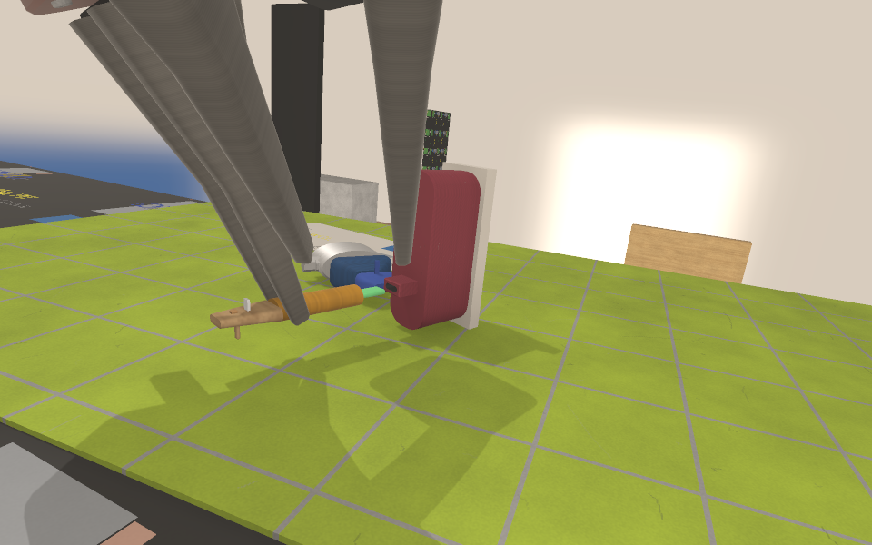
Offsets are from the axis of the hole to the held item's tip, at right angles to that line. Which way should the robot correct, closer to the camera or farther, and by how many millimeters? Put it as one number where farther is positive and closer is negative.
-4 mm
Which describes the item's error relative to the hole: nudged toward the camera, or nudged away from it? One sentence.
It's nudged away from the camera.
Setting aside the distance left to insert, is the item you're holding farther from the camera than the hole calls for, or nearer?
Farther
